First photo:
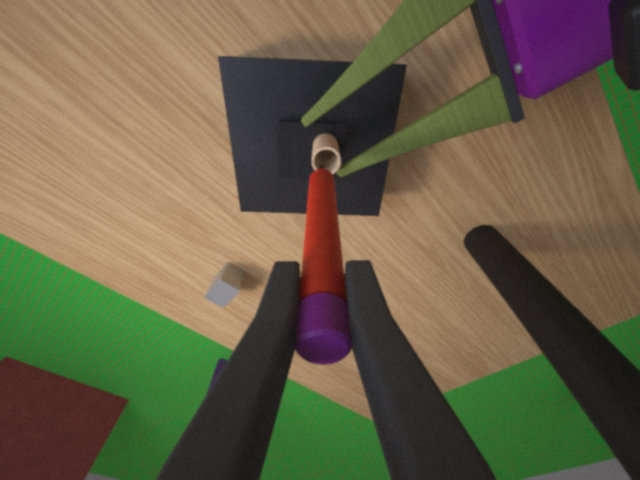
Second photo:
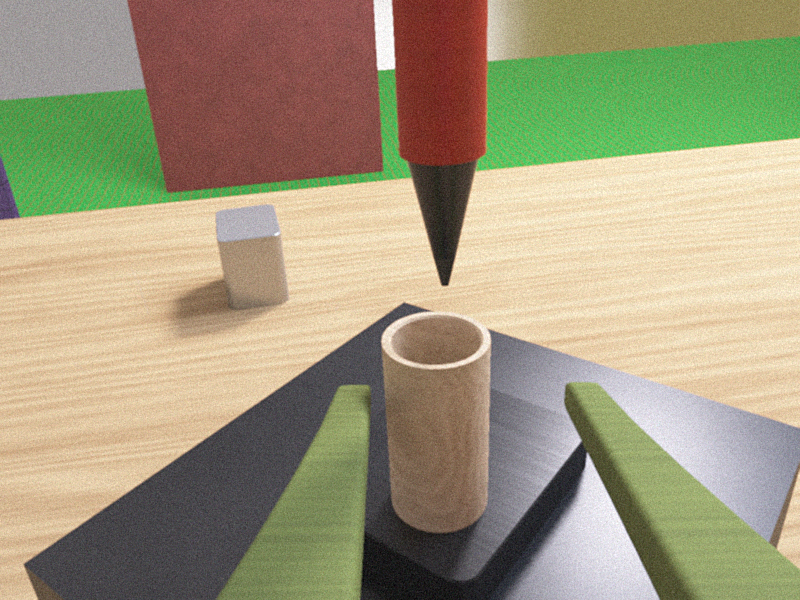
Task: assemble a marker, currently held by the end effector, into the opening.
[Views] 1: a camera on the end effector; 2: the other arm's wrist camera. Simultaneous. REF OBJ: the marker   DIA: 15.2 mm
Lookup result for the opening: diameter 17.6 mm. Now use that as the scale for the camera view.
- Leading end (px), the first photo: (321, 166)
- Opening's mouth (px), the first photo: (326, 161)
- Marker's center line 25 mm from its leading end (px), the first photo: (321, 179)
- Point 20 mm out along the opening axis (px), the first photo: (326, 171)
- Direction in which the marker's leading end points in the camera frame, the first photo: [0.00, -0.57, 0.82]
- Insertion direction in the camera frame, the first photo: [0.00, -0.56, 0.83]
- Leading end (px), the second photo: (444, 284)
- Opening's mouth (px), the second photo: (435, 338)
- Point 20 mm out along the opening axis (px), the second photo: (433, 244)
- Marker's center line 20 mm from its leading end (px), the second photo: (443, 184)
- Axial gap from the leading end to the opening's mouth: 10.2 mm
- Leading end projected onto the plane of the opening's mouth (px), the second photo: (445, 330)
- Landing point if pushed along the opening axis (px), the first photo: (321, 161)
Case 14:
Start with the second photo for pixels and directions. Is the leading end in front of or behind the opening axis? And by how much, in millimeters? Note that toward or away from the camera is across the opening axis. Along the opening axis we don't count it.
2.8 mm behind
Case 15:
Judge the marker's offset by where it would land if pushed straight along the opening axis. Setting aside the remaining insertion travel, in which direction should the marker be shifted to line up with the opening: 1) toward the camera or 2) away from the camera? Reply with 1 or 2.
1
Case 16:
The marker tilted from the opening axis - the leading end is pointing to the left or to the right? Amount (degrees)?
0 degrees
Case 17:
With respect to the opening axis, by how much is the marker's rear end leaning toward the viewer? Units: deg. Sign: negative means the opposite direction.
0
